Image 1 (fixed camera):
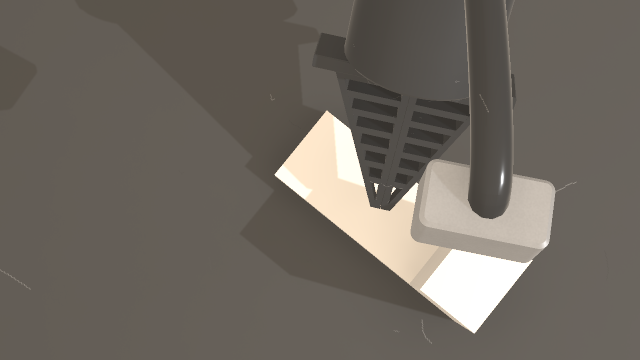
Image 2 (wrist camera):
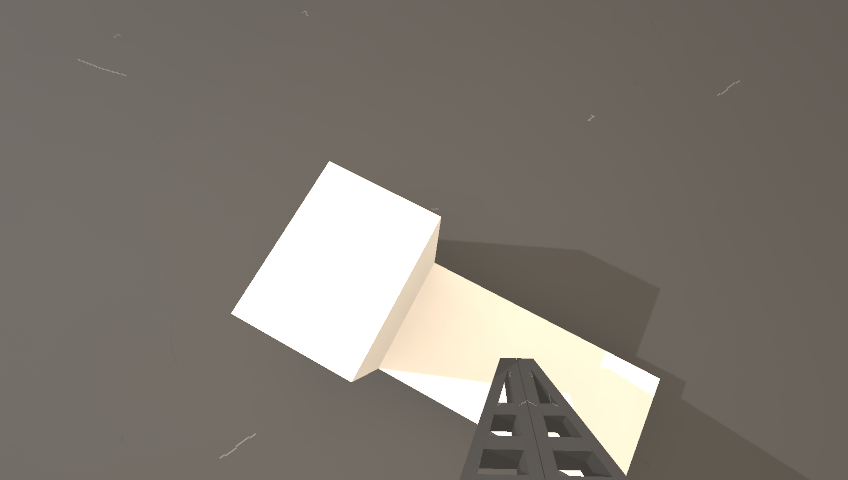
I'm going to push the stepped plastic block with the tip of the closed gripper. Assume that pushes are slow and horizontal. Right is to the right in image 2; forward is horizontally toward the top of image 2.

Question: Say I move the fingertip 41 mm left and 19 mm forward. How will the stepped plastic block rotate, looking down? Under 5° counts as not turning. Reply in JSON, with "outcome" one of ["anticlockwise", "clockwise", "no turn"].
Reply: {"outcome": "no turn"}
